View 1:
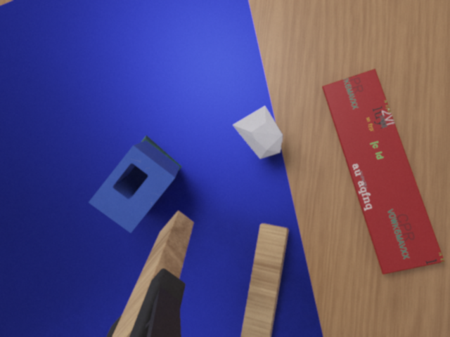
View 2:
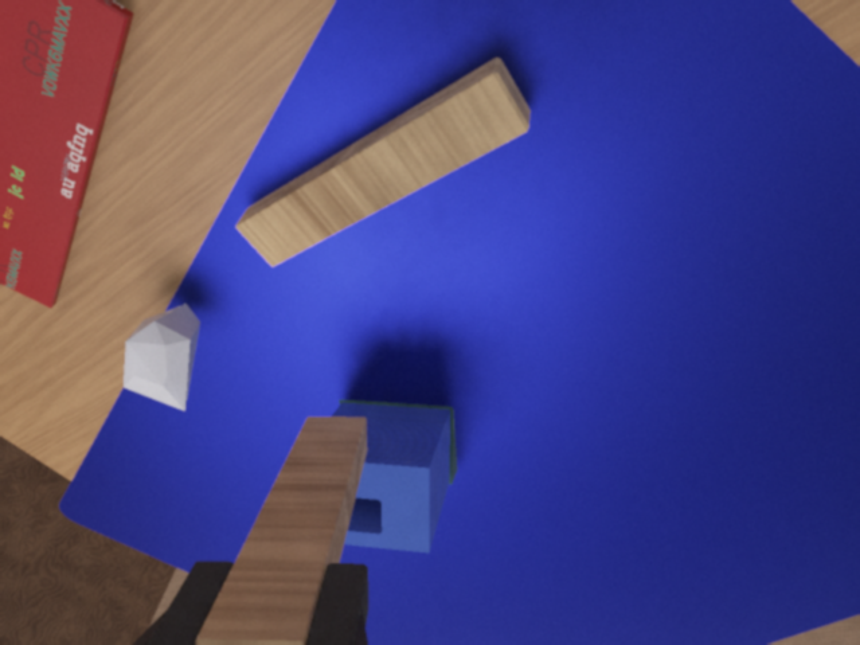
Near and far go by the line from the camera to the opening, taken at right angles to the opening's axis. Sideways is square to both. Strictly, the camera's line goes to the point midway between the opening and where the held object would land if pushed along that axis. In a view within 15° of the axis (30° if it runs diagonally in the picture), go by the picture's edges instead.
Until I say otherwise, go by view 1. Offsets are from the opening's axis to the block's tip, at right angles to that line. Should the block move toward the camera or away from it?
toward
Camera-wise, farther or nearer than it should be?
Farther
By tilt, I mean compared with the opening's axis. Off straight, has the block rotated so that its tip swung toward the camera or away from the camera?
Toward the camera
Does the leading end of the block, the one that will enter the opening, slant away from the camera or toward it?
toward
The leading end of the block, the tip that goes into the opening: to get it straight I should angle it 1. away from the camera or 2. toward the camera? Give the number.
1
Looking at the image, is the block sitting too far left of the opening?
No
